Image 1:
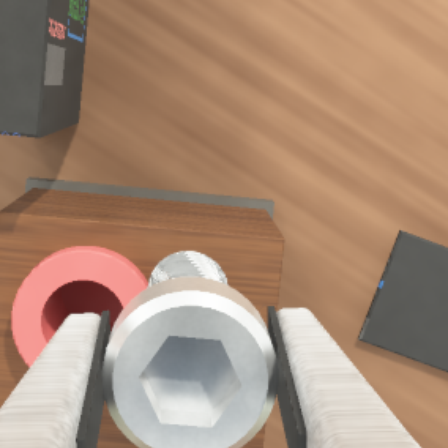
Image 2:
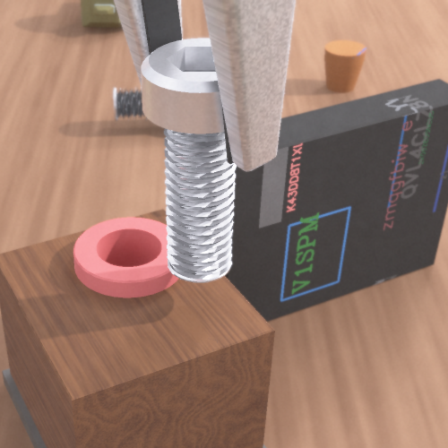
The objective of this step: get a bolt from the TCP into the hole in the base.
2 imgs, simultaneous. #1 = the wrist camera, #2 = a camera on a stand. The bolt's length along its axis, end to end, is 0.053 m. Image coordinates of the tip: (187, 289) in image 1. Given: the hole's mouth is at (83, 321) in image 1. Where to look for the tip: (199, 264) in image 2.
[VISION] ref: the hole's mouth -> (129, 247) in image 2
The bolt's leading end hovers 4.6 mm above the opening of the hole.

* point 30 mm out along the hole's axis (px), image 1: (64, 368)
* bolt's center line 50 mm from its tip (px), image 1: (190, 375)
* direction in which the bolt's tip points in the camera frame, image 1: [-0.02, -0.08, 1.00]
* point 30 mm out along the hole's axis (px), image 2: (125, 144)
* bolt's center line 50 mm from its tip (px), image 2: (201, 71)
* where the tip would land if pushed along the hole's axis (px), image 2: (198, 279)
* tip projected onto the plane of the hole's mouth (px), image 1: (187, 283)
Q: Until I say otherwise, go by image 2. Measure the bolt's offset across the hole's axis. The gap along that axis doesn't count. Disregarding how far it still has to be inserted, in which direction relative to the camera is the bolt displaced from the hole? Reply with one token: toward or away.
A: toward
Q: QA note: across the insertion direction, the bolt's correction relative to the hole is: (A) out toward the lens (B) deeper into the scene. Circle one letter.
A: B
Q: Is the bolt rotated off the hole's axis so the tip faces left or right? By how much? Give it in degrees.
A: right, 0.8°
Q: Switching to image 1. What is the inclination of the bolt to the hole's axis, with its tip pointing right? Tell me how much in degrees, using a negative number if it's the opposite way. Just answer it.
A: -0.2
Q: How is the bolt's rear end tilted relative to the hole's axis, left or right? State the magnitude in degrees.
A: right, 0.2°
